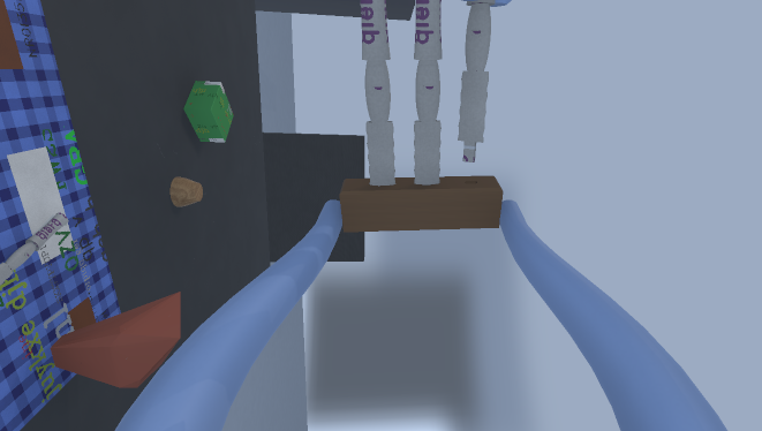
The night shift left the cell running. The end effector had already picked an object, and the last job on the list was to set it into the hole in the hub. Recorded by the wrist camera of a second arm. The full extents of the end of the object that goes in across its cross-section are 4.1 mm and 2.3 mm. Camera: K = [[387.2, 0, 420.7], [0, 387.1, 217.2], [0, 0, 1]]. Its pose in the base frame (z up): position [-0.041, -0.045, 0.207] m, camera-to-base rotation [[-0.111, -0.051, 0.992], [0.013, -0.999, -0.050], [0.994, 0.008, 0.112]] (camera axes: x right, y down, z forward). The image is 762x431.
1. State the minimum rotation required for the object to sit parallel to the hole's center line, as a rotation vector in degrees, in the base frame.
[-3, -1, 9]
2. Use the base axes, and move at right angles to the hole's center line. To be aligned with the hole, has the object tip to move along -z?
no
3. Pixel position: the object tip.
(468, 161)
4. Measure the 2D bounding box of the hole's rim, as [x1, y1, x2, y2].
[464, 180, 477, 183]
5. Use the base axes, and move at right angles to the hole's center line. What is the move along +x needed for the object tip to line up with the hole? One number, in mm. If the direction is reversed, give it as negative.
1
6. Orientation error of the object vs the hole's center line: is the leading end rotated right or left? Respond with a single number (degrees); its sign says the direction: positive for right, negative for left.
-1
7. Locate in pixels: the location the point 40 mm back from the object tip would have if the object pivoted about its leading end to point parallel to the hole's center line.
(476, 35)
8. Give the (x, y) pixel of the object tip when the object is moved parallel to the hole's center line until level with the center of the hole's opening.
(467, 183)
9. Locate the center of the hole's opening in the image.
(470, 182)
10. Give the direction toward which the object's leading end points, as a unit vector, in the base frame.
[0.28, -0.96, 0.01]
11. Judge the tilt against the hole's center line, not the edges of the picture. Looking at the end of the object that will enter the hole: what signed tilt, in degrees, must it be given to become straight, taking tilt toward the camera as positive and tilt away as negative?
-10°
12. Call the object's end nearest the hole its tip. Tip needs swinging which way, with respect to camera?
Away from the camera.
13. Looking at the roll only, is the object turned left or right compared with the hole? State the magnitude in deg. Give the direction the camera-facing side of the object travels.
Unclear from this view: somewhere between 57° left and 11° left. A closer look or another angle would help.
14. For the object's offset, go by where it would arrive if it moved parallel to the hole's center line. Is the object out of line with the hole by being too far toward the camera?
Yes
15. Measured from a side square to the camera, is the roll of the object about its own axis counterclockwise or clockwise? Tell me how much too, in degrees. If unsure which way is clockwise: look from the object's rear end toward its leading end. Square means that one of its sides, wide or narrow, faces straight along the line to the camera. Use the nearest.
Hard to tell from this view: somewhere between 42° clockwise and 5° counterclockwise. A closer look or another angle would help.
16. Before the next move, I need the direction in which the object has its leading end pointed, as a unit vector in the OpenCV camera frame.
[-0.03, 0.94, 0.33]
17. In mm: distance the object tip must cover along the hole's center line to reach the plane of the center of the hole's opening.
8 mm
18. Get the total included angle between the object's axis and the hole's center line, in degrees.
10°
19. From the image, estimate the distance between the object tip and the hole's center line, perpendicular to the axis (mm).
2 mm
